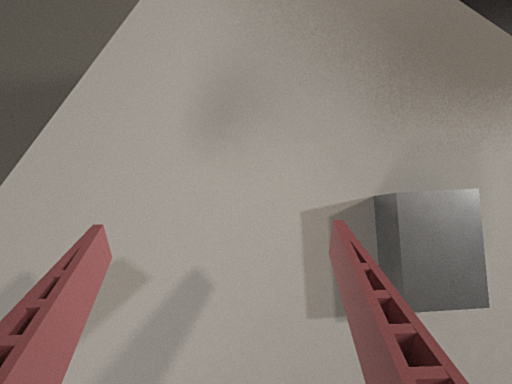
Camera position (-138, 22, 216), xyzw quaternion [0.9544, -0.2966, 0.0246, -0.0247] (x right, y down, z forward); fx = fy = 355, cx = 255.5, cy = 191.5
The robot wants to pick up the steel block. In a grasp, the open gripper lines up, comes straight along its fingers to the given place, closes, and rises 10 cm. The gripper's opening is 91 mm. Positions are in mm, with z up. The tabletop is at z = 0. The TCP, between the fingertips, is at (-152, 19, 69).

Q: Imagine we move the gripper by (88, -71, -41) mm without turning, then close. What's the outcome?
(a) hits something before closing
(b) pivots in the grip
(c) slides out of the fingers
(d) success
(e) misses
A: d

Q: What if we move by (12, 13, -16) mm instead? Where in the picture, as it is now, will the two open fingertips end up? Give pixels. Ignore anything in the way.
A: (128, 198) and (327, 195)

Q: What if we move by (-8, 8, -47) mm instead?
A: (120, 231) and (290, 228)

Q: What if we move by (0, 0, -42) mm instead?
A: (138, 235) and (311, 231)

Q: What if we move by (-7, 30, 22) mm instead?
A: (17, 185) and (281, 180)

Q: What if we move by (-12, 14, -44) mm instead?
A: (106, 225) and (278, 222)
